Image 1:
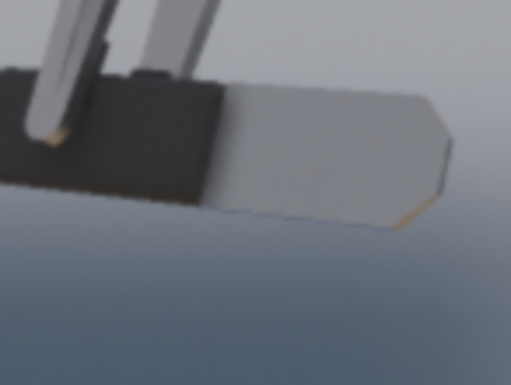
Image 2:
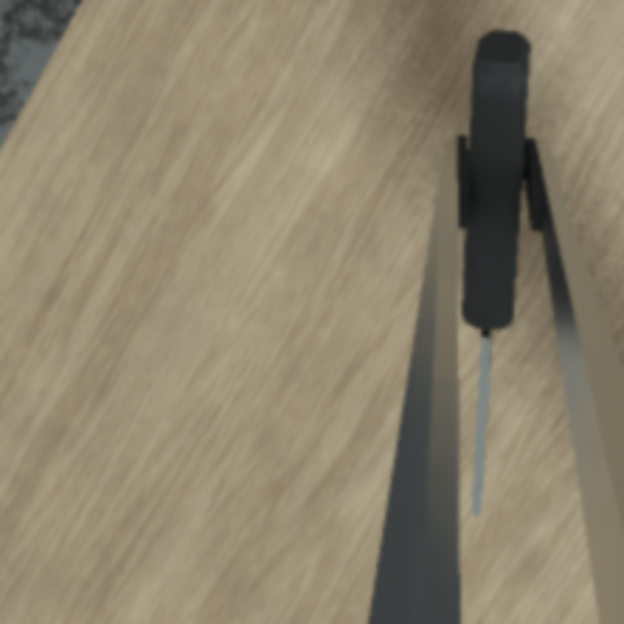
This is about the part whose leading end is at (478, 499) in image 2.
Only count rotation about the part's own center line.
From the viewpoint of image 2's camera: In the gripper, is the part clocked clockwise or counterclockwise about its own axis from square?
Clockwise
